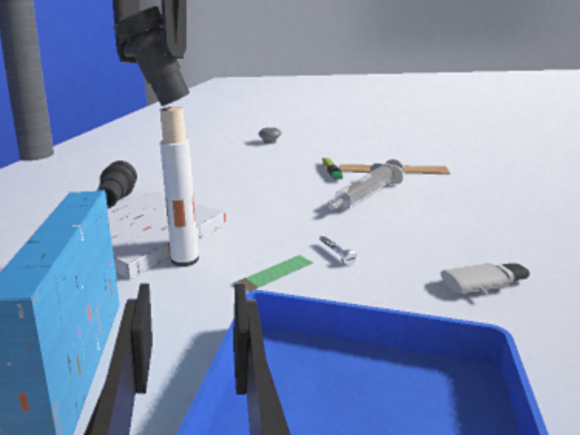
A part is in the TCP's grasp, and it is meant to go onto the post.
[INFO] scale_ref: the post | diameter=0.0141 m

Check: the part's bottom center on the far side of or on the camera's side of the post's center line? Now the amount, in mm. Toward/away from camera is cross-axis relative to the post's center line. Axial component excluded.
Can't tell exactly from this view: probably between 7.0 mm to the camera's side and 14.0 mm to the far side. A closer look or another angle would help.
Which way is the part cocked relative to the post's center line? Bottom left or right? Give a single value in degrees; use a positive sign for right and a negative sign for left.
21
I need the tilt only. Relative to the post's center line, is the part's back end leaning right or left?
Left
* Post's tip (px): (171, 108)
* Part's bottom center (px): (175, 99)
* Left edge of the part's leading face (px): (161, 106)
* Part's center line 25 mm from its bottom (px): (157, 62)
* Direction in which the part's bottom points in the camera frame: [0.42, 0.89, 0.17]
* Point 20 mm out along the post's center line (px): (168, 76)
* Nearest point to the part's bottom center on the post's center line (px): (170, 100)
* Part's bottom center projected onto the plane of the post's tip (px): (176, 107)
